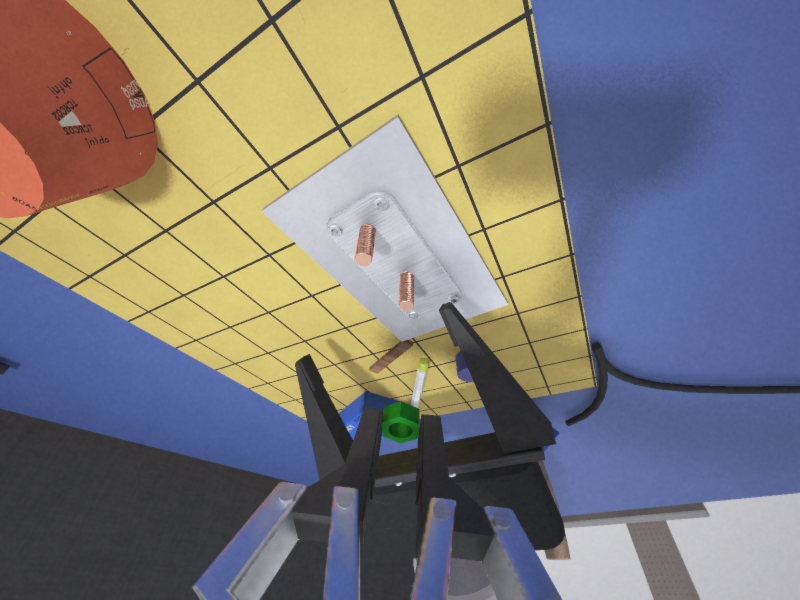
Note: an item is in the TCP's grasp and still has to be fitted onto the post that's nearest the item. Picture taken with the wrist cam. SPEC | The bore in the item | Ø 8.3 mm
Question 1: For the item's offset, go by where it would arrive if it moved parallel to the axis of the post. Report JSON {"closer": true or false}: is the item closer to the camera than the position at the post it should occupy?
{"closer": true}
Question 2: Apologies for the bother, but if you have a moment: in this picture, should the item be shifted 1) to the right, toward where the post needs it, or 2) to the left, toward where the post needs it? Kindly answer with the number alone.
1
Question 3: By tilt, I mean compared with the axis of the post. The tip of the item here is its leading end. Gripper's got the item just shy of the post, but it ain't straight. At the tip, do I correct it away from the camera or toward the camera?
Toward
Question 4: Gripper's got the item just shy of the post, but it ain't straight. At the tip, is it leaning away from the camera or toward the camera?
Away
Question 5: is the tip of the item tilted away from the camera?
yes
